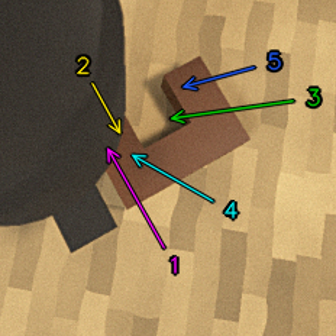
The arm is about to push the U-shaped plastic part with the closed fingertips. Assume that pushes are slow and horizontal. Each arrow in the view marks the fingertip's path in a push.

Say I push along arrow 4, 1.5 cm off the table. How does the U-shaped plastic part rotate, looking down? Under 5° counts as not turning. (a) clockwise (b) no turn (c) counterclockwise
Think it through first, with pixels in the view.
The push goes from [212, 201] to [133, 155].
In the view, it goes mostly left.
The center of mass is at [165, 138].
The push's line passes below the center of mass.
Pushing left, below the center of mass, turns it clockwise.
Answer: a
